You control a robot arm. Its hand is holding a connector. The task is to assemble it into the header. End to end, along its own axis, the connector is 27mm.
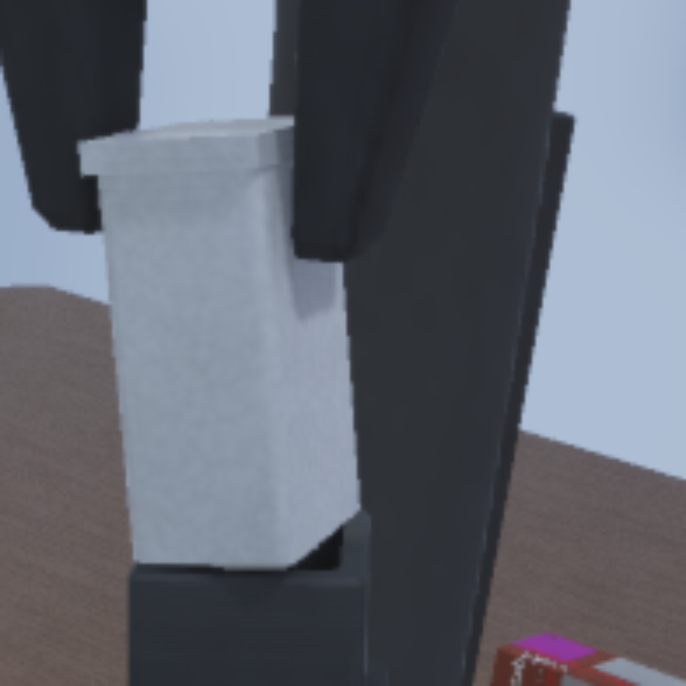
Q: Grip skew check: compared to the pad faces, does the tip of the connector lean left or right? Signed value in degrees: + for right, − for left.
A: 8
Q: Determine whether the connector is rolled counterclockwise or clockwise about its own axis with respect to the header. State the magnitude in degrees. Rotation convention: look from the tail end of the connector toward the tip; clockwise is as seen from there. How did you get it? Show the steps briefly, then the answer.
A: Across its tip, its midline runs from (173,536) to (330,538)
Matched to the header, that would run from (167,543) to (334,531)
So it's rolled about 17° clockwise
Answer: Clockwise, 17°
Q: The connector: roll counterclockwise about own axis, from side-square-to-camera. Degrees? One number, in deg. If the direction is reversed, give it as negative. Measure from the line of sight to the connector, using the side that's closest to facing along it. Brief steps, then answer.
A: Across its tip, its midline runs from (173,536) to (330,538)
Square to the camera, that would run from (166,545) to (334,529)
So it's rolled about 23° clockwise
Answer: -23
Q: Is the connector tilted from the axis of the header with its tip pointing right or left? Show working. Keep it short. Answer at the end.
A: Tip at (251,537)
20 mm back along its center line: (225,231)
If it were straight, that would be at (255,231)
The difference has a component of 30.2 px left
At about 15.88 px/mm, that's 30.2 / 15.88 = 1.9 mm
Its tail end leans asin(1.9 / 20) = 5° that way, so its tip points right
Answer: Right
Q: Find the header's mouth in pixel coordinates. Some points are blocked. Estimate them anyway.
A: (256,538)
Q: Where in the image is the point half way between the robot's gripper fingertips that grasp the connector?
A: (208,240)
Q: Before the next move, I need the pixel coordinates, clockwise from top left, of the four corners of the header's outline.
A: (182,508), (345,513), (339,571), (157,567)
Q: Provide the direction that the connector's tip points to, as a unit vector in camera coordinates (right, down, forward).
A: [0.06, 0.98, 0.18]
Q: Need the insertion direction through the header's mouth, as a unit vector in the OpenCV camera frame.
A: [-0.03, 0.98, 0.17]
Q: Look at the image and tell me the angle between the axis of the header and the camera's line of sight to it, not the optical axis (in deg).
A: 75°
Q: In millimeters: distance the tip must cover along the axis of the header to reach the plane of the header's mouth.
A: 0.8 mm
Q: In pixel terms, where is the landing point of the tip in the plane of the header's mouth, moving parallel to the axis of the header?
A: (250,548)
